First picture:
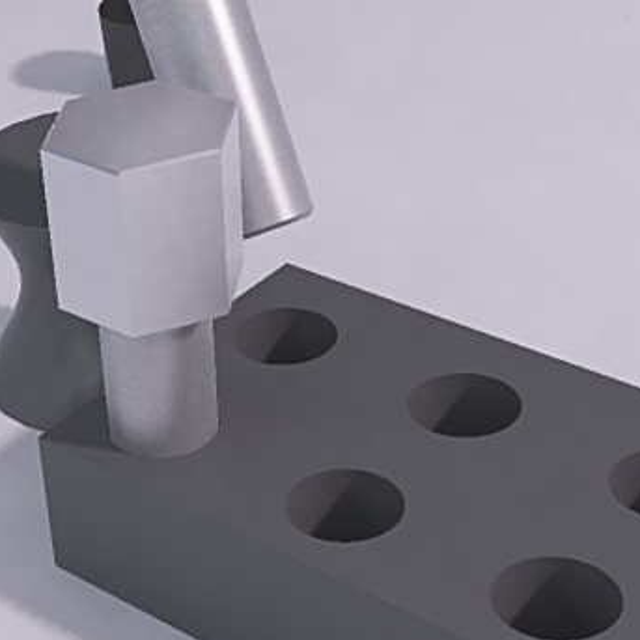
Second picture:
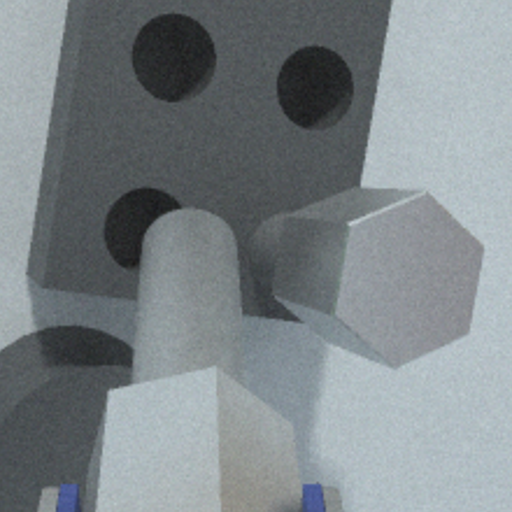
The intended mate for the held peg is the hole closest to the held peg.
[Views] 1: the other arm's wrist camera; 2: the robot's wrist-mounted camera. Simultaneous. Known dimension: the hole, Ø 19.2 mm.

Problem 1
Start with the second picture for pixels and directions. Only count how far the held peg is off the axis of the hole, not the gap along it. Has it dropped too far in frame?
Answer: Yes
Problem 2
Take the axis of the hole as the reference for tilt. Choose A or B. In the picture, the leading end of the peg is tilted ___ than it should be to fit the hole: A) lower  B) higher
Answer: B
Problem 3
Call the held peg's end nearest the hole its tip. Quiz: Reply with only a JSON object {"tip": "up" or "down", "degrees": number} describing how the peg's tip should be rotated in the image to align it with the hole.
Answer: {"tip": "down", "degrees": 28}
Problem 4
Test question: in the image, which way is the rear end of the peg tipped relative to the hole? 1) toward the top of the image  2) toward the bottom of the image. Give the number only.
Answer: 2
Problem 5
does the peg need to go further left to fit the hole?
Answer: yes
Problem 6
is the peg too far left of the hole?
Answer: no
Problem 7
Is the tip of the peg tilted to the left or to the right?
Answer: The tip is tilted to the right.
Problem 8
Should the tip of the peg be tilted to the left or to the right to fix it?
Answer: The tip should be tilted to the left.
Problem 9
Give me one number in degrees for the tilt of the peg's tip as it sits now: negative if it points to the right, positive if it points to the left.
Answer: -15°
